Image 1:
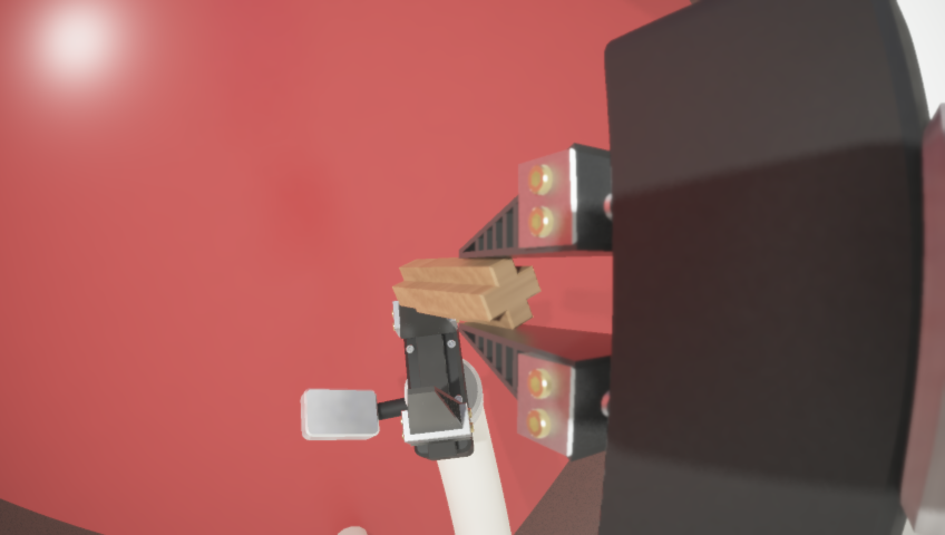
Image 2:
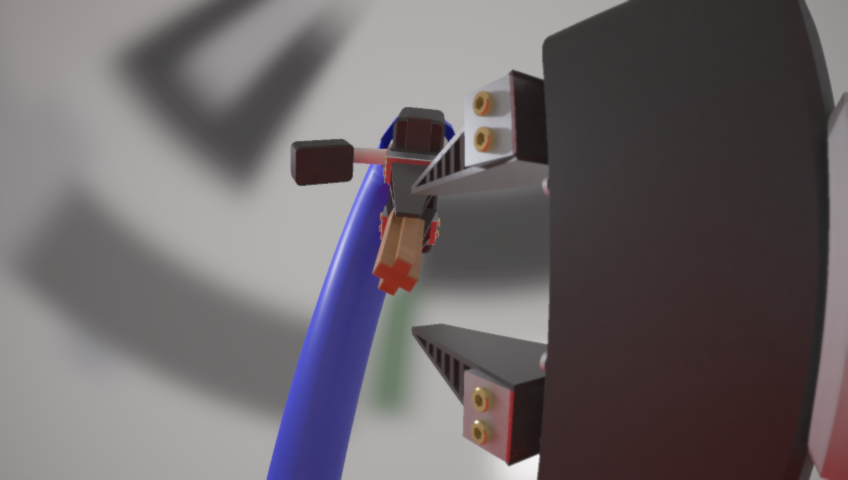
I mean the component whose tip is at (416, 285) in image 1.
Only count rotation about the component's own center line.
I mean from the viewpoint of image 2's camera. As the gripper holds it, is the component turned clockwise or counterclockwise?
Clockwise
